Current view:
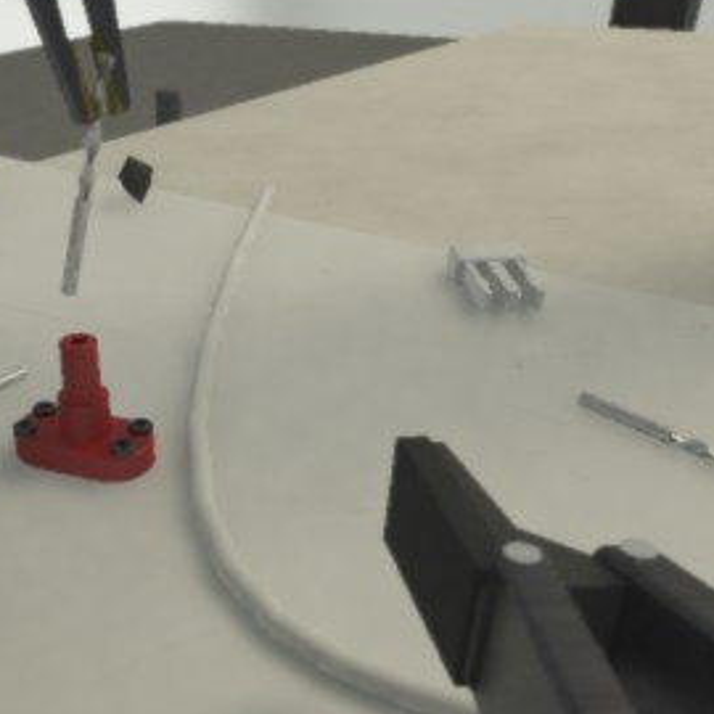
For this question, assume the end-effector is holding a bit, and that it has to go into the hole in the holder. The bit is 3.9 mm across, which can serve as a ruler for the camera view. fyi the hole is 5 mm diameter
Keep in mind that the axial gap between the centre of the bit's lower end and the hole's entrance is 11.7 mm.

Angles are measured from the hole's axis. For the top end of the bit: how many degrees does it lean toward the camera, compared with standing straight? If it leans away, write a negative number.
+14°
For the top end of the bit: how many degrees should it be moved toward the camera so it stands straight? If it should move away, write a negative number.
-14°
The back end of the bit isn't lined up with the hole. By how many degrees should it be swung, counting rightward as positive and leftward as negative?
-12°
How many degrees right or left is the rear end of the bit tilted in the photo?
12° right.
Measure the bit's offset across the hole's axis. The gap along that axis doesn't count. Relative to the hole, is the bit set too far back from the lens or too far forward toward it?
Too far back from the lens, 3.6 mm.
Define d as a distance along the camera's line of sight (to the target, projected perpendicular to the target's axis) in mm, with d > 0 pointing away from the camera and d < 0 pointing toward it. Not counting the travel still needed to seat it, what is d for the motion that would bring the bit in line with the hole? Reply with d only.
-3.6
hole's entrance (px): (77, 340)
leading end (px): (68, 292)
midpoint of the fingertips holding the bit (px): (102, 118)
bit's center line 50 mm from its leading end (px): (99, 100)
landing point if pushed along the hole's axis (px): (72, 334)
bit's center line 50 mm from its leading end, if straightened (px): (48, 82)
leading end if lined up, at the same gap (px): (74, 297)
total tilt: 18°
